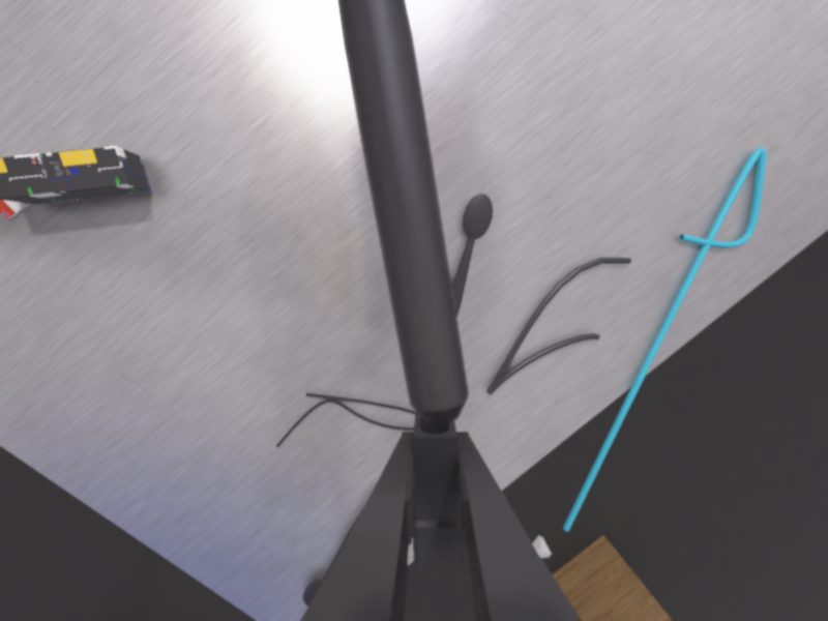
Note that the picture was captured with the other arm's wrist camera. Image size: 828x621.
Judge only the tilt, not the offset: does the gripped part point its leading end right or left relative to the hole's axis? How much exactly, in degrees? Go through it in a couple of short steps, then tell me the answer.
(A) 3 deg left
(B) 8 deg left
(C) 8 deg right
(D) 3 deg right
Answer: Leading end at [442, 412]
50 mm back along its center line: [393, 125]
If it were straight, that would be at [435, 119]
The difference has a component of 42.6 px left
At about 6.2 px/mm, that's 42.6 / 6.2 = 6.9 mm
Its tail end leans asin(6.9 / 50) = 8° that way, so its leading end points right
=> C
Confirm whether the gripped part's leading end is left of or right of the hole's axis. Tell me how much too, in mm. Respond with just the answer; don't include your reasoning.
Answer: right, 2.1 mm
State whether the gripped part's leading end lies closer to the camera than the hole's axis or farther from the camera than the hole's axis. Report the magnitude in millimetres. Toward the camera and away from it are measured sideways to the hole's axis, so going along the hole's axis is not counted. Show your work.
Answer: Leading end at [442, 412], hole at [434, 422]
Gap along the axis ≈ 38.3 mm
Pushed straight in, it lands at [446, 588]
Its miss has a component of 146.4 px closer to the camera
Scale that way ≈ 2.24 px/mm
Offset = 146.4 / 2.24 = 65.4 mm
=> closer, 65.4 mm
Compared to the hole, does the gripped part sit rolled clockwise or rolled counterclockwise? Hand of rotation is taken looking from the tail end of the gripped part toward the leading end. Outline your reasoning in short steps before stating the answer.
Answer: Across its leading end, its midline runs from [425, 414] to [459, 410]
Matched to the hole, that would run from [425, 414] to [459, 409]
So it's rolled about 2° clockwise
=> clockwise
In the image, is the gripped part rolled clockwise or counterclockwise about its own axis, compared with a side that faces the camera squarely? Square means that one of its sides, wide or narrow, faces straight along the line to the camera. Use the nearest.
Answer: clockwise
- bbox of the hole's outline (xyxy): [418, 412, 450, 434]
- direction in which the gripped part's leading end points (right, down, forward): [0.17, 0.98, 0.14]
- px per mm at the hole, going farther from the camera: 1.2
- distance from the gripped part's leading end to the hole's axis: 65.5 mm
